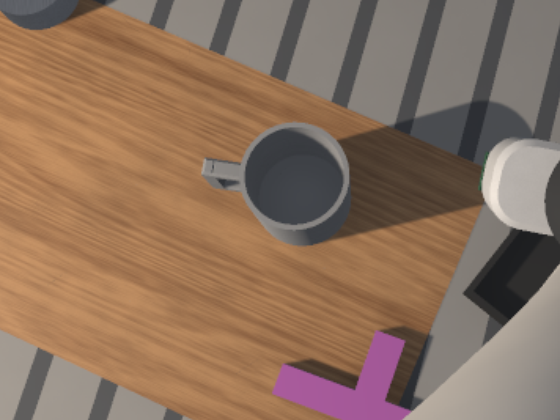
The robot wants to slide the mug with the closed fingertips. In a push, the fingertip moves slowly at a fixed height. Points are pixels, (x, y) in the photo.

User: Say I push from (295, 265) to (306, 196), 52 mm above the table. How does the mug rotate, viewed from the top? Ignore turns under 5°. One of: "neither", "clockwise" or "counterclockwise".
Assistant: counterclockwise
